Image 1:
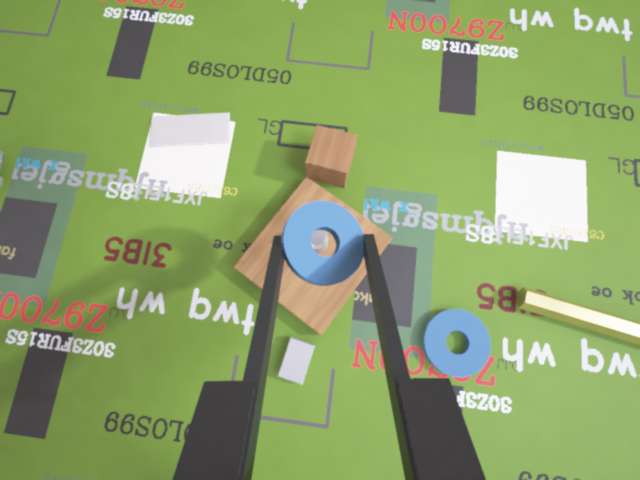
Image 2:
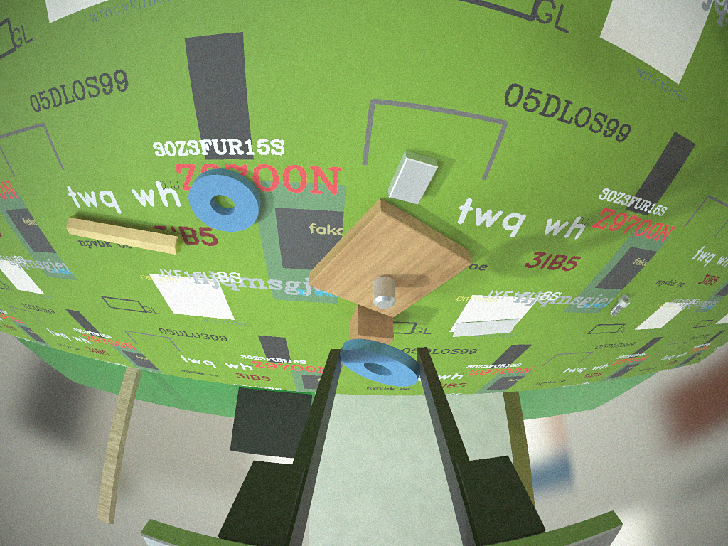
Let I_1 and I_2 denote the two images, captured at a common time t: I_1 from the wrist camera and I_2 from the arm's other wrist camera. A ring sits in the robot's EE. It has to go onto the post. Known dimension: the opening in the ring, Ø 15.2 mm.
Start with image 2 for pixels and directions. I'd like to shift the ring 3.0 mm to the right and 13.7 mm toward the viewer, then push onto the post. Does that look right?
Not yet. That move goes the wrong way. Swing the ring's tail end 19 degrees to the right, pivoting on its leading end. Shift the ring 3.0 mm to the right and 13.7 mm away from the viewer. Then guide it straight on.
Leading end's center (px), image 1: (321, 244)
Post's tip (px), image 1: (317, 237)
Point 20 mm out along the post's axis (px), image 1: (316, 229)
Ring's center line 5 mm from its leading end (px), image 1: (325, 242)
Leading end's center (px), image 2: (381, 359)
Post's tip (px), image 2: (384, 304)
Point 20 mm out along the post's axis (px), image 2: (385, 333)
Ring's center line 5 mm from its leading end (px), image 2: (378, 367)
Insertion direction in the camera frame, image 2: [-0.01, -0.79, 0.62]
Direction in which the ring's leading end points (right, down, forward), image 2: [0.32, -0.76, 0.56]
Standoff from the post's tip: 42.7 mm
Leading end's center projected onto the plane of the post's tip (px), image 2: (379, 292)
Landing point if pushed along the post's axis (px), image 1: (322, 258)

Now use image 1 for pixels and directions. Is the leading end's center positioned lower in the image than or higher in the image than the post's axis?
Lower

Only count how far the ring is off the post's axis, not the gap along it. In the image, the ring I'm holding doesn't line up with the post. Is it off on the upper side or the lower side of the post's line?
lower

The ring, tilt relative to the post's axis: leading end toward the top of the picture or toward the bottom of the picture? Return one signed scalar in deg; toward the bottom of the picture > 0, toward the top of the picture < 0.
1
